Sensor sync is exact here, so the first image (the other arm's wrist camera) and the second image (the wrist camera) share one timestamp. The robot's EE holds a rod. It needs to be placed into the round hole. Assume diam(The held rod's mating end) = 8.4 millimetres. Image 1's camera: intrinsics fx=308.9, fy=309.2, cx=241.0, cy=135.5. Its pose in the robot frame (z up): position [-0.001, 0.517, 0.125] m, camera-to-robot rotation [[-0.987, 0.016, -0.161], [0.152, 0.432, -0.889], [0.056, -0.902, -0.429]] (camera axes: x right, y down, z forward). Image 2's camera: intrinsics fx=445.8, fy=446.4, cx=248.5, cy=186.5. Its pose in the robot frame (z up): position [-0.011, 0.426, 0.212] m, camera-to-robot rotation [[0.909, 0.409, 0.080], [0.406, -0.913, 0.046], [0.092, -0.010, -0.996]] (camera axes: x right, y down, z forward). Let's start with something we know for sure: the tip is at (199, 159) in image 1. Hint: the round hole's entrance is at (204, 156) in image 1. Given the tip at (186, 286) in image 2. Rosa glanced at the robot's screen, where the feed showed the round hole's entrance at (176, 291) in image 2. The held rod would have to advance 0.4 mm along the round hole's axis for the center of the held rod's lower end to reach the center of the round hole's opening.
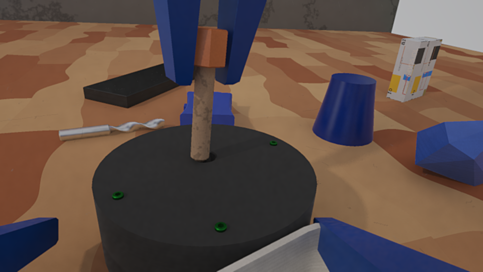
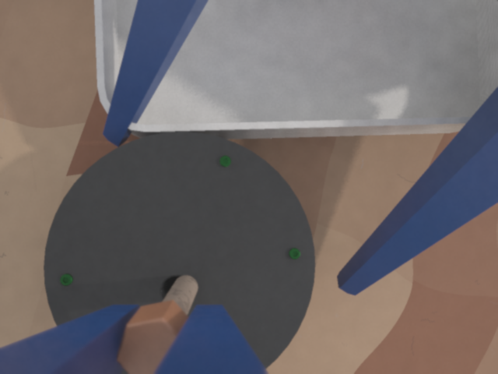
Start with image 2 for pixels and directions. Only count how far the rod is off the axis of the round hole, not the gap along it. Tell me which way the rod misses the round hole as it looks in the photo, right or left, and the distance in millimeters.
Right, 3 millimeters
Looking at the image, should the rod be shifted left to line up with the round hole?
Yes
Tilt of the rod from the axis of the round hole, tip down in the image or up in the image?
up
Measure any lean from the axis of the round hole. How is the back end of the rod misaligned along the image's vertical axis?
Tilted down
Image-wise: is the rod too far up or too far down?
Too far up
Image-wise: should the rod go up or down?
Down
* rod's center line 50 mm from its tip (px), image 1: (206, 46)
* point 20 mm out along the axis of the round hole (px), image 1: (204, 116)
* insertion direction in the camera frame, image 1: [-0.06, 0.90, 0.43]
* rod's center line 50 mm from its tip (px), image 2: (157, 340)
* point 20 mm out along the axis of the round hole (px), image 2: (172, 306)
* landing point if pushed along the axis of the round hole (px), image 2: (186, 285)
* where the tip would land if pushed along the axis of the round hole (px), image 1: (199, 159)
